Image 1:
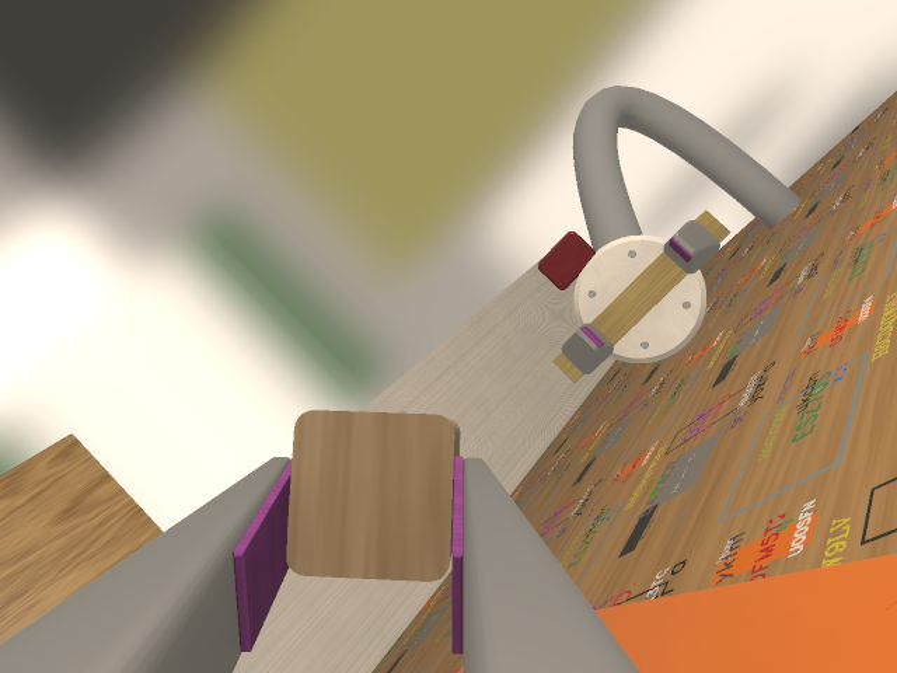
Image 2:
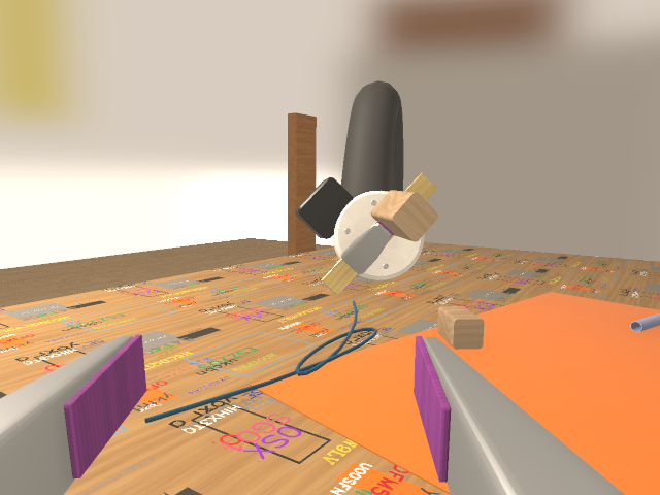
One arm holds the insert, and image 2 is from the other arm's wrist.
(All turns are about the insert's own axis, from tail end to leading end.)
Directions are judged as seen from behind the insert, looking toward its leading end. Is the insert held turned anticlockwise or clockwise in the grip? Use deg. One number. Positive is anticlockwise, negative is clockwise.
-2
